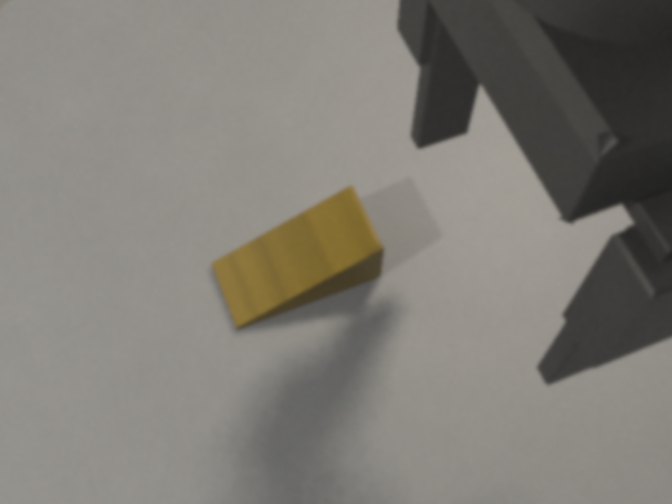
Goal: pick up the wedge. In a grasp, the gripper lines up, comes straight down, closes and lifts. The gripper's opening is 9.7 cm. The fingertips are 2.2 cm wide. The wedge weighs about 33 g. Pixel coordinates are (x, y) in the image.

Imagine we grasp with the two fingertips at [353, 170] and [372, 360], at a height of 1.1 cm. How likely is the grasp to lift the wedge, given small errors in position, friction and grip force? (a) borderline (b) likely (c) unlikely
b
